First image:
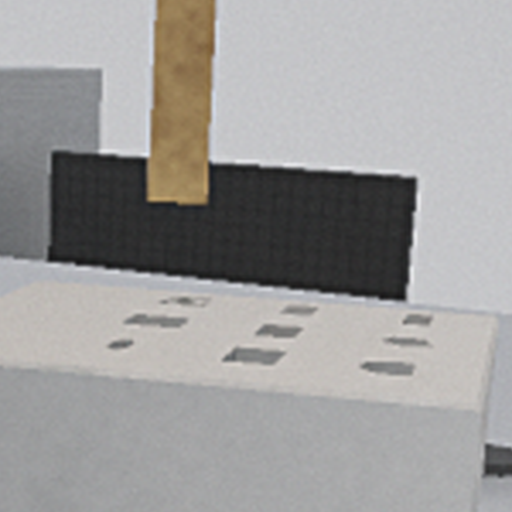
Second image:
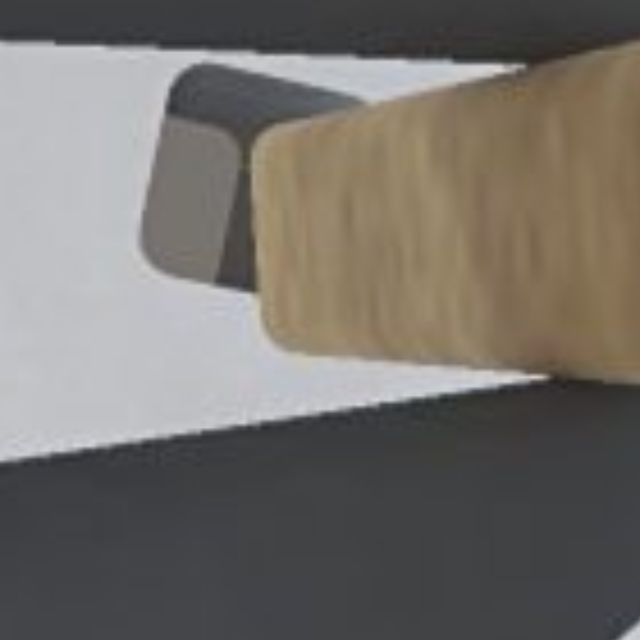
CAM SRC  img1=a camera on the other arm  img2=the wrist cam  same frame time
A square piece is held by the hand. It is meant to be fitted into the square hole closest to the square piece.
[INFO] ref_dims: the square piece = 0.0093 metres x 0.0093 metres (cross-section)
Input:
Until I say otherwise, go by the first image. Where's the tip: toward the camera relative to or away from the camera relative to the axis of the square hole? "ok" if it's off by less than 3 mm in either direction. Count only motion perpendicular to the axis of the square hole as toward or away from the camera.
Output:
ok

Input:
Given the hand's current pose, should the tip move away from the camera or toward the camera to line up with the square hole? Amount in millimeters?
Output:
toward, 1 mm

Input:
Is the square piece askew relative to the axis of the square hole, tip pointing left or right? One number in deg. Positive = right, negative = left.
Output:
0

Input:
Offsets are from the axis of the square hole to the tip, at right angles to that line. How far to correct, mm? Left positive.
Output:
2 mm

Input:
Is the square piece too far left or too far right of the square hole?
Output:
right

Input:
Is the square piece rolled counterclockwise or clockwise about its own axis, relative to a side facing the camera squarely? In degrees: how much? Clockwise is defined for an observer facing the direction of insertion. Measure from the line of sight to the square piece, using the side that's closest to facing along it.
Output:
Hard to tell from this view: somewhere between 2° clockwise and 26° counterclockwise. I'd look again from closer, or from another side.

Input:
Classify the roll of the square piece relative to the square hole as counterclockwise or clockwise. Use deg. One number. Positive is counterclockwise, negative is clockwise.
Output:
16

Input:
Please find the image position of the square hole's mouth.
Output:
(156,320)

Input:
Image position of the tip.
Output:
(177,199)

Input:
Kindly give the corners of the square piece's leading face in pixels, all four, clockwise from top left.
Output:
(147,195), (204,197), (207,203), (148,201)

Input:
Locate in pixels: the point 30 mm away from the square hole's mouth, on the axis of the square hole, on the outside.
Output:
(164,133)

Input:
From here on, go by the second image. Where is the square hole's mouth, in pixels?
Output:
(262,185)

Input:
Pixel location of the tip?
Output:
(372,235)

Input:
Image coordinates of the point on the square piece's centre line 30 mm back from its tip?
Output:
(547,222)

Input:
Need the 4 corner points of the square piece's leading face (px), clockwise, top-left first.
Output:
(247,124), (479,115), (493,342), (263,357)

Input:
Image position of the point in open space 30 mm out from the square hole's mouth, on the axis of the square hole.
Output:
(395,168)

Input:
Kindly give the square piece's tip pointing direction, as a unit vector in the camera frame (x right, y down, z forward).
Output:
[-0.39, -0.03, 0.92]

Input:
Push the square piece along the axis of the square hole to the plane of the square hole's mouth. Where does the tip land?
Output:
(288,239)

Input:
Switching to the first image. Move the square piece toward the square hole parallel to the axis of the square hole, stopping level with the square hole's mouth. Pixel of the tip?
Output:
(171,320)

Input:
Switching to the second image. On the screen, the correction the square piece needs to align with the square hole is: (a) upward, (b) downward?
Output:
(a) upward
